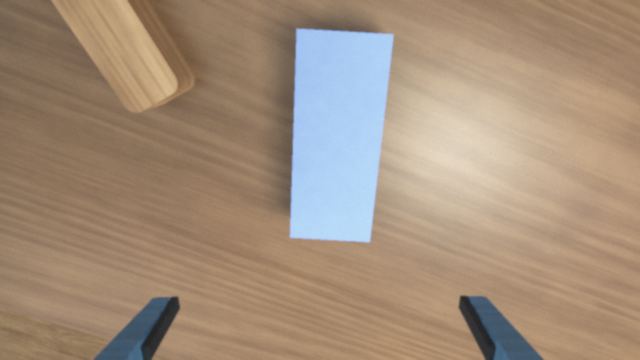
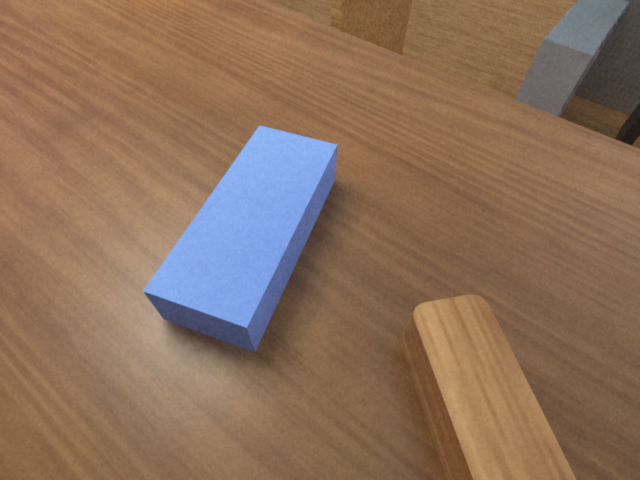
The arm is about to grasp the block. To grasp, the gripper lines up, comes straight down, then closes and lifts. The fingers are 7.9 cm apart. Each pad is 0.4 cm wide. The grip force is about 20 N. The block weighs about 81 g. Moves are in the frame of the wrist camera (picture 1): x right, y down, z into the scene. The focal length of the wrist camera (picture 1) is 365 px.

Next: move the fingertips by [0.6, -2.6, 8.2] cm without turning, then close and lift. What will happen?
It's held firmly, and lifts cleanly.

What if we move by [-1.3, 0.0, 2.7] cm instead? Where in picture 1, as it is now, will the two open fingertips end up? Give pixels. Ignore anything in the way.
[173, 277] and [394, 276]

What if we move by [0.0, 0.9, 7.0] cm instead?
[236, 271] and [402, 270]

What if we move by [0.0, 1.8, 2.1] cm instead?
[202, 334] and [435, 334]

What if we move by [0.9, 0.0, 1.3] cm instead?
[225, 288] and [472, 287]
